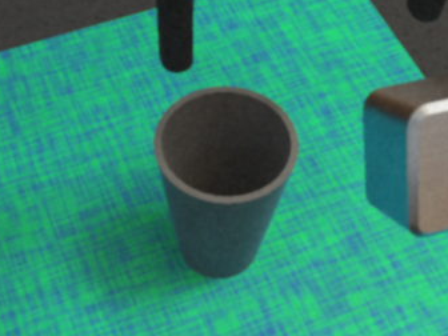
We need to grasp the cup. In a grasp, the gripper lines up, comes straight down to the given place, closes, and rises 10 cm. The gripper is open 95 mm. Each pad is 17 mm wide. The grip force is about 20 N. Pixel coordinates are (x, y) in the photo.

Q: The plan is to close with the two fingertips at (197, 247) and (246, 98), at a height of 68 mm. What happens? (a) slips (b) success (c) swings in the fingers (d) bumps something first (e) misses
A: b
